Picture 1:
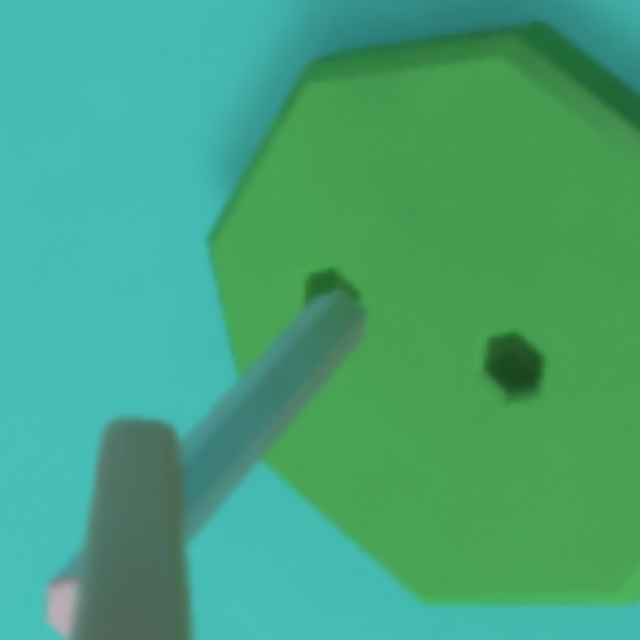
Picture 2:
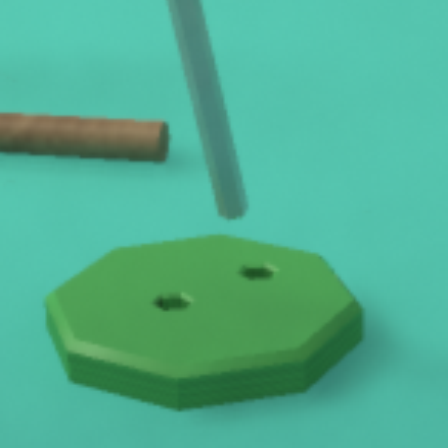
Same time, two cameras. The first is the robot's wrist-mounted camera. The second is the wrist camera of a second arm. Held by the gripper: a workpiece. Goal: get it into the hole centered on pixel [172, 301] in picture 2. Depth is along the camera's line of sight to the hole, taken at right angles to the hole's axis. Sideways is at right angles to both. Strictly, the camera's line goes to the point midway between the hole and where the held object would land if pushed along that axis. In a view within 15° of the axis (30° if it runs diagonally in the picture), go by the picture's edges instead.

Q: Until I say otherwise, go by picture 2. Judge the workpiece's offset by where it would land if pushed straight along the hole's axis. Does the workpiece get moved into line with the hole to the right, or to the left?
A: left
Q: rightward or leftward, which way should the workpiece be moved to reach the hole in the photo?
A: leftward
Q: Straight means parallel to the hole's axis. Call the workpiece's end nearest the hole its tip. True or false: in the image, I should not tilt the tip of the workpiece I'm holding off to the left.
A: False
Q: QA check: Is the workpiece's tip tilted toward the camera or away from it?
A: The tip is tilted 10° away from the camera.
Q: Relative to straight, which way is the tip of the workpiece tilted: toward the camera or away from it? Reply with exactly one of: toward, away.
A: away
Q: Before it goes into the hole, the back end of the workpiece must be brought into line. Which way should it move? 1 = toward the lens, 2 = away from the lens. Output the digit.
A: 2
